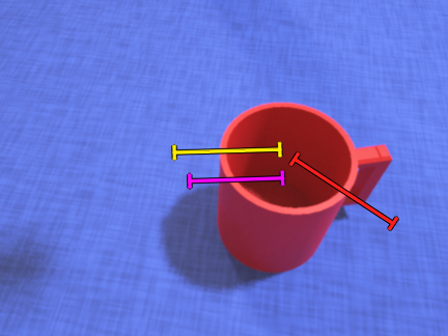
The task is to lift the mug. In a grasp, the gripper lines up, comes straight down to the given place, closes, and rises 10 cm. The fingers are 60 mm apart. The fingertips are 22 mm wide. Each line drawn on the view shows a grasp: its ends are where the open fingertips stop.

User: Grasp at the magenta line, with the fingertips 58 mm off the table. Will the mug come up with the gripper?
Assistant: Yes.
